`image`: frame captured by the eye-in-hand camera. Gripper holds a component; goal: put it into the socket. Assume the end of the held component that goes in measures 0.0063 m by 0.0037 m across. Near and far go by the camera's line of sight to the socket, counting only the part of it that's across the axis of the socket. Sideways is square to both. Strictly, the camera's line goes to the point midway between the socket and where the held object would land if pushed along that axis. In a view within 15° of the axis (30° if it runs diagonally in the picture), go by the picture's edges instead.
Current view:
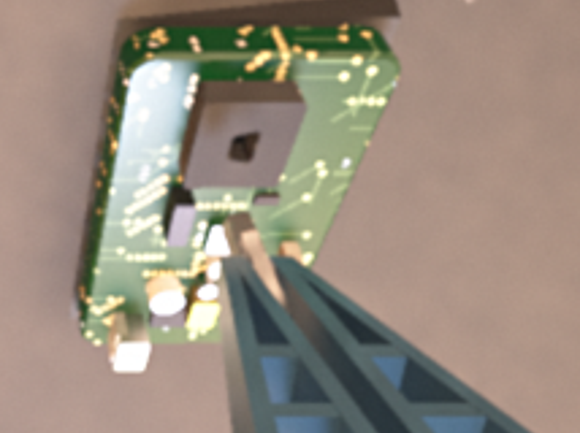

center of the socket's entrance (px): (243, 147)
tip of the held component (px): (233, 222)
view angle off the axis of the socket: 45.9°
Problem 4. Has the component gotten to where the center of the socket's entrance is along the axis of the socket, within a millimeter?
no
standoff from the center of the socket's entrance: 14.6 mm
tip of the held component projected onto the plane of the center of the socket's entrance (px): (214, 161)
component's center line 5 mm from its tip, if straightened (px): (241, 245)
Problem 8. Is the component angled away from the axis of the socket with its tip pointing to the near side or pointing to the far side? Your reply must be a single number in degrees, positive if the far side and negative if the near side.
-5.1
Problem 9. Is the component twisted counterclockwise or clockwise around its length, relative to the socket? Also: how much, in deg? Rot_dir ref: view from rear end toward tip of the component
0.0°
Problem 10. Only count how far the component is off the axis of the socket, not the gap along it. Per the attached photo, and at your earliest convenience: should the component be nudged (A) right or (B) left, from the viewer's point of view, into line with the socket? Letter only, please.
A
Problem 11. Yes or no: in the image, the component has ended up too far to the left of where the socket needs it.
Yes
